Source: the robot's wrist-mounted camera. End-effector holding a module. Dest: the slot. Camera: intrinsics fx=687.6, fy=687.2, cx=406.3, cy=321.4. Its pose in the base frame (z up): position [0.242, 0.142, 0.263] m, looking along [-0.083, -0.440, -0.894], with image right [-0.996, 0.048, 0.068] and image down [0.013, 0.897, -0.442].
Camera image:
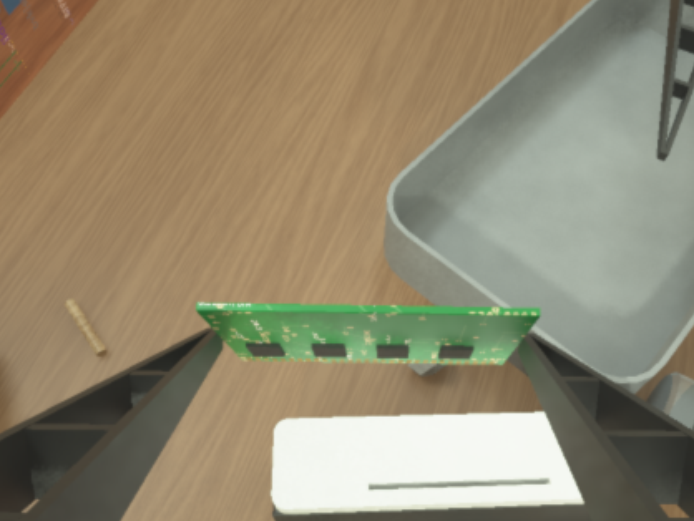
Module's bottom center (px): (373, 359)
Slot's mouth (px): (460, 483)
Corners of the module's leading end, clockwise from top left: (247, 354), (497, 358), (497, 364), (247, 361)
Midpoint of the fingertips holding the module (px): (371, 340)
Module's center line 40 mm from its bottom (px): (369, 313)
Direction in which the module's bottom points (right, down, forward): [-0.03, 0.27, 0.96]
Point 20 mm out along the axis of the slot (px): (469, 469)
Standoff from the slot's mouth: 82 mm
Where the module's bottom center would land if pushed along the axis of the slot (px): (367, 452)
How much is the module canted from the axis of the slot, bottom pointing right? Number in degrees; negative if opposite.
2
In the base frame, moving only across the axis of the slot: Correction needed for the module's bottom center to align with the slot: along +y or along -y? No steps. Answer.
+y
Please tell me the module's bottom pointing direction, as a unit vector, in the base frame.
[-0.05, -0.18, -0.98]
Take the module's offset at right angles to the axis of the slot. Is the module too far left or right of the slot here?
left
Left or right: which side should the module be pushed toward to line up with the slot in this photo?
right
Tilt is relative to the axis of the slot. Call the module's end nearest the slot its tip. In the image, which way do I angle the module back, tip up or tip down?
Tip down
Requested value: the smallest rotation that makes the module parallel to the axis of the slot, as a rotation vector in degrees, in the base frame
[11, -3, 0]
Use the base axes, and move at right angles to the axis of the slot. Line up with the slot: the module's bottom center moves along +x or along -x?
-x
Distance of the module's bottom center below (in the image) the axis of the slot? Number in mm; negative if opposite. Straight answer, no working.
-11
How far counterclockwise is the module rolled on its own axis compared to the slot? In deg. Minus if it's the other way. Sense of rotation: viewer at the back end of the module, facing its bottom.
-3
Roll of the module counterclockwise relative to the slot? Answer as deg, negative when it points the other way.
-3
